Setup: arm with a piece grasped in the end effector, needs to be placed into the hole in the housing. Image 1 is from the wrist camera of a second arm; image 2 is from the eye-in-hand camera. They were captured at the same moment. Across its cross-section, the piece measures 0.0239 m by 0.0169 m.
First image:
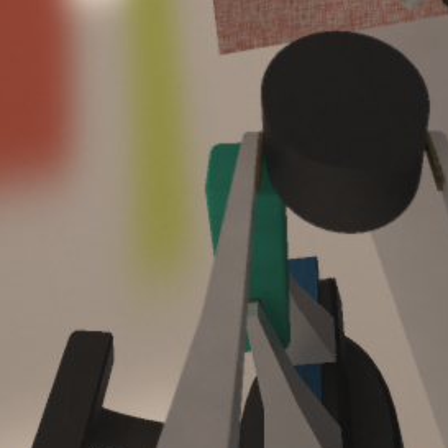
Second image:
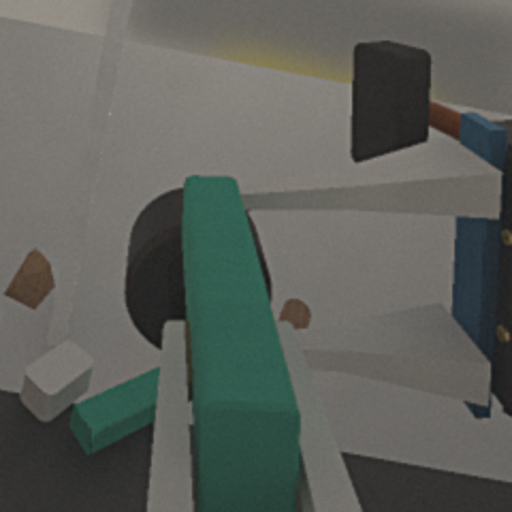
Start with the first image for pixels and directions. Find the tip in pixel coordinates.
[246, 165]
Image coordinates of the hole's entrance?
[341, 156]
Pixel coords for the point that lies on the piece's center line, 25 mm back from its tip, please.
[250, 218]
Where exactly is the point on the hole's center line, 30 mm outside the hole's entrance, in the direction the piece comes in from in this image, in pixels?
[339, 218]
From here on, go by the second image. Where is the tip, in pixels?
[209, 210]
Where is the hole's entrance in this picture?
[201, 297]
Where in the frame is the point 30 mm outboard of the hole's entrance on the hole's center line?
[208, 369]
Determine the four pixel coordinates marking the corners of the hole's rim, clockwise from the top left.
[171, 259], [231, 259], [231, 334], [172, 334]
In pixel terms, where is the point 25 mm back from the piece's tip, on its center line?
[216, 257]
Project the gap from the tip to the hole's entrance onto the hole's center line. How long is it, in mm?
0.1 mm
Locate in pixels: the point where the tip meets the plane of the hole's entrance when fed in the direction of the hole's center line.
[209, 210]
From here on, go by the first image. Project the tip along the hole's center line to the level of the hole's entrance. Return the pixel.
[246, 165]
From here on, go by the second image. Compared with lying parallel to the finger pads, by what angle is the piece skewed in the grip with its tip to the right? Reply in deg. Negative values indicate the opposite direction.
0.0
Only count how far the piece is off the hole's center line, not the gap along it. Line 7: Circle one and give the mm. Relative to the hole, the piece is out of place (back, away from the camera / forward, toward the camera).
Forward, toward the camera, 29.0 mm
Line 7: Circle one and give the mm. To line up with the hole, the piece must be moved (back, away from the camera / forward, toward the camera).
Back, away from the camera, 29.0 mm
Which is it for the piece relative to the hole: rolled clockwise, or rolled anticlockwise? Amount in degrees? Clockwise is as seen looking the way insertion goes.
2.1° clockwise
